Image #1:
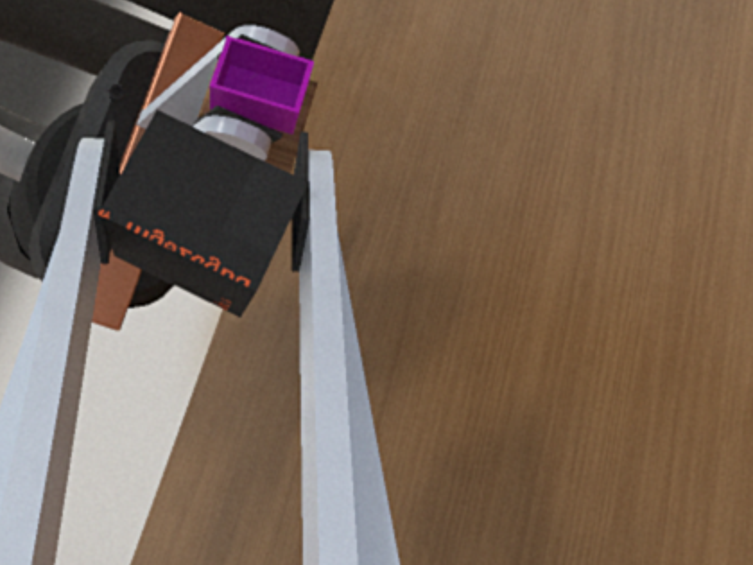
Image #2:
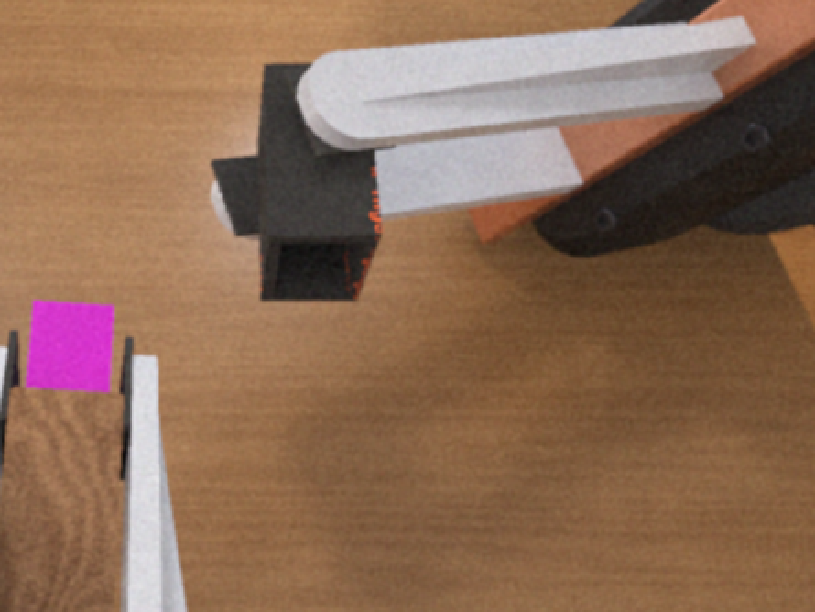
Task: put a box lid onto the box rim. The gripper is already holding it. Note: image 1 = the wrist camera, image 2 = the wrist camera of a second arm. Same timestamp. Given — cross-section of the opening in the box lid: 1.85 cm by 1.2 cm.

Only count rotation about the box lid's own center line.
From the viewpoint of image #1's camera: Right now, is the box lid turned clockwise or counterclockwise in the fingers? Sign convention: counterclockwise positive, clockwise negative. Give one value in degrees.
-23
